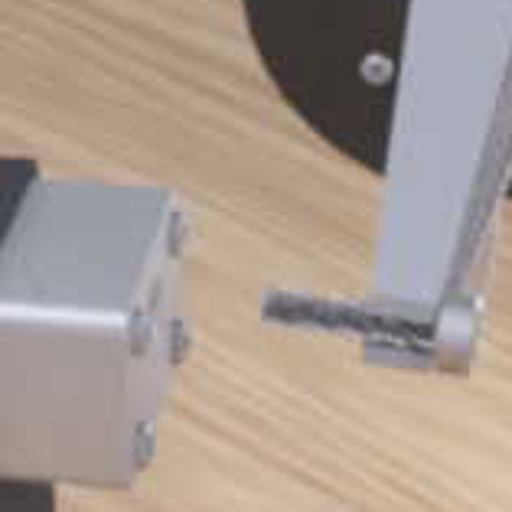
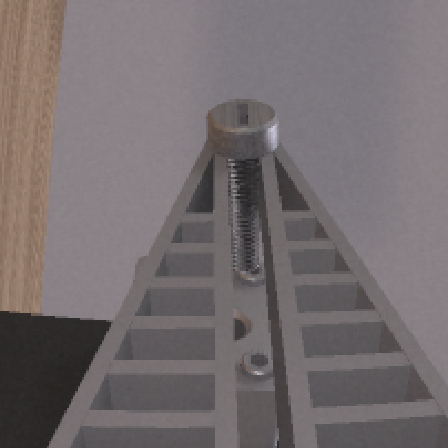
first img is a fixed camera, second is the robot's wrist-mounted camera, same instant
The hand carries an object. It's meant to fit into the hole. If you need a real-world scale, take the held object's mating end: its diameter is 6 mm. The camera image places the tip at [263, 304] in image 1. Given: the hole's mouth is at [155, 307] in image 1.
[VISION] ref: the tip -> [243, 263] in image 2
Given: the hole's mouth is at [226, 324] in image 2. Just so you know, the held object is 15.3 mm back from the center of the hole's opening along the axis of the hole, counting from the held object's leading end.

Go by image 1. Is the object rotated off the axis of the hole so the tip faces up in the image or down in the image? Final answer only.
Up
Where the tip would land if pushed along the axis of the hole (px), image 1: [156, 295]
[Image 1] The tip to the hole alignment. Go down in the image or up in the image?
Down
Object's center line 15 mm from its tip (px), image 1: [370, 321]
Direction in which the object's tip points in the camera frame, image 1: [-0.98, -0.16, 0.15]
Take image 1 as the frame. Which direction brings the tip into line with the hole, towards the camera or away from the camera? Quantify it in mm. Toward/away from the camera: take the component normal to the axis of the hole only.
Away, 0.3 mm
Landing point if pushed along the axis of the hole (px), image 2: [235, 327]
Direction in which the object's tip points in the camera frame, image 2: [0.02, 0.90, 0.44]
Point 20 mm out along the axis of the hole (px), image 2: [236, 239]
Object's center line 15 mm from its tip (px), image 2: [243, 192]
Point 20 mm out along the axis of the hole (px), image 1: [296, 319]
